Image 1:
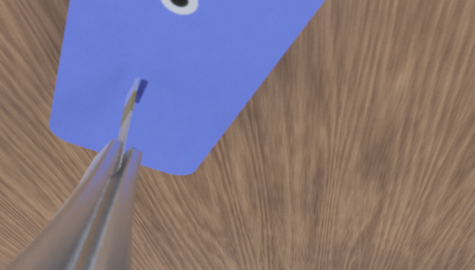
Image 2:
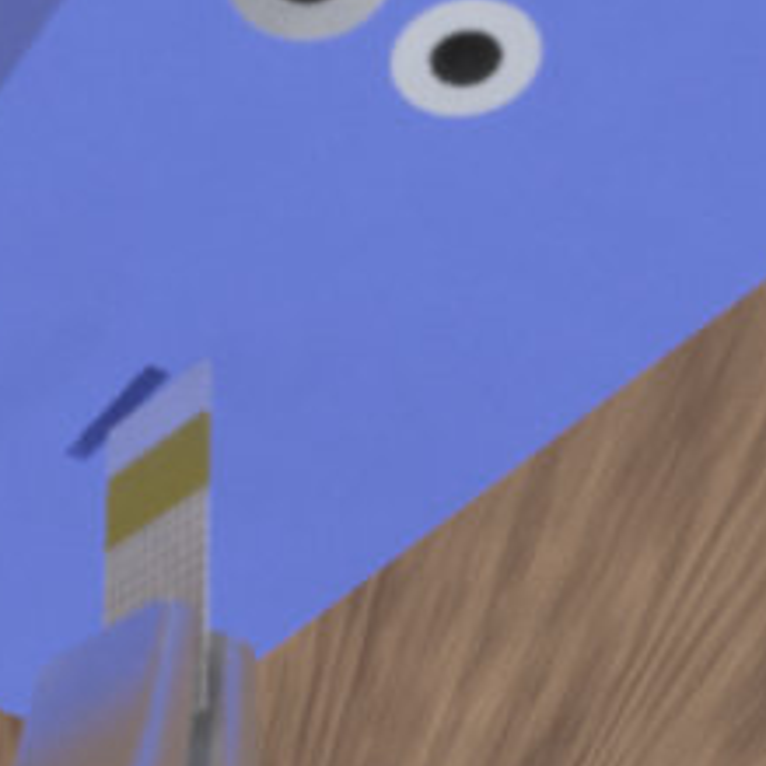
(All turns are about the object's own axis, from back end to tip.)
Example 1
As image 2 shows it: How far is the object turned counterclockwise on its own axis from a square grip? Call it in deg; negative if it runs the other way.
+8
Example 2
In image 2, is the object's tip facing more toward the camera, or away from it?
Away
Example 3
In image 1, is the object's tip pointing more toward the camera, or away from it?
Away
